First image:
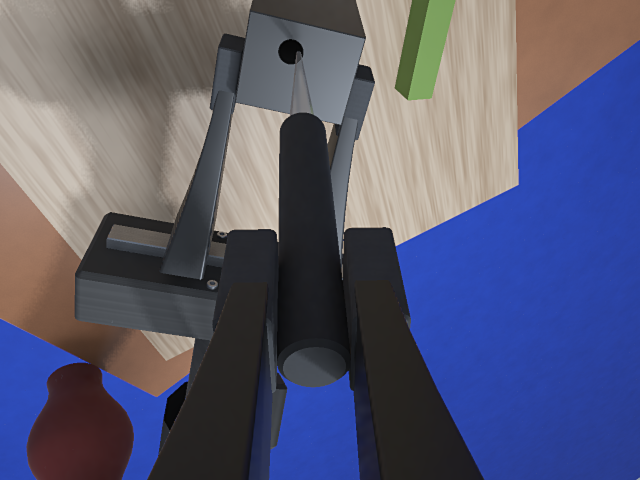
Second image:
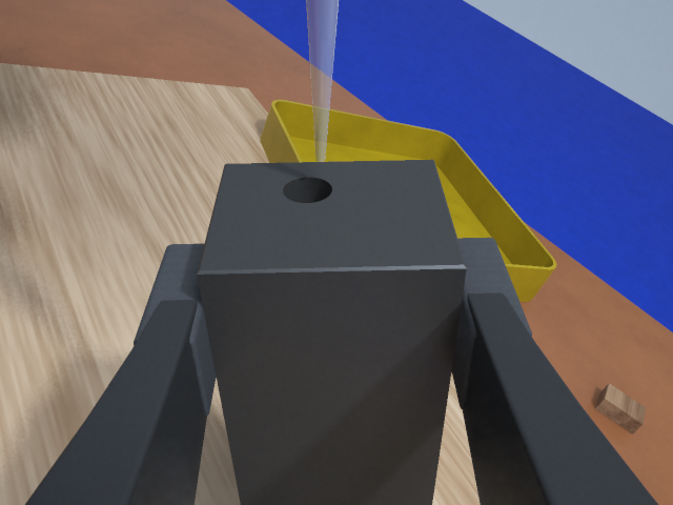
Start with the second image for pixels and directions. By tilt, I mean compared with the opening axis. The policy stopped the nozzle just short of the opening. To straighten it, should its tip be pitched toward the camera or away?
Its tip should be pitched toward the camera.

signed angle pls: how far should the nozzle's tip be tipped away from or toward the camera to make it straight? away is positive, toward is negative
-3.1°

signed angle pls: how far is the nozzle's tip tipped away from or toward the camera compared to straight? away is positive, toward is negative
+3.1°

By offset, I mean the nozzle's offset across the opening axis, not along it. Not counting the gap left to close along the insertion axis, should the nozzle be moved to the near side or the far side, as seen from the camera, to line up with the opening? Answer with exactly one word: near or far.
near

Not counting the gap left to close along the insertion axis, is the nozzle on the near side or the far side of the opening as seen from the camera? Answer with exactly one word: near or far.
far

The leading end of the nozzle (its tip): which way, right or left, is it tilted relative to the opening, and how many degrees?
Left, 2.1°

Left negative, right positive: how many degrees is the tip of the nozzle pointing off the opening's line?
-2.1°

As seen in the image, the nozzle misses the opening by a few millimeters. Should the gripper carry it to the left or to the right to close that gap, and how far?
To the left, 2.5 mm

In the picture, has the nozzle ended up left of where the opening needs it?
No

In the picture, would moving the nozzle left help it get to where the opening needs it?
Yes
